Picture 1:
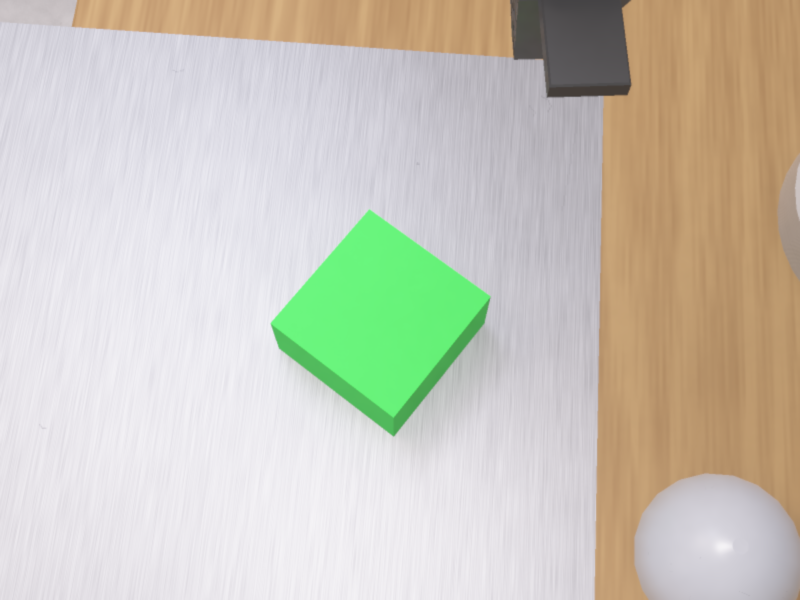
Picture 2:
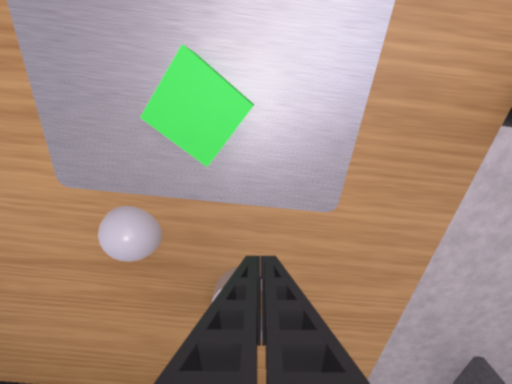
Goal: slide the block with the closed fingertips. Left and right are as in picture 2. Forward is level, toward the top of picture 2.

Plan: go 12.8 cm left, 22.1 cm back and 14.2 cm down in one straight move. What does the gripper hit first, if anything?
Nothing
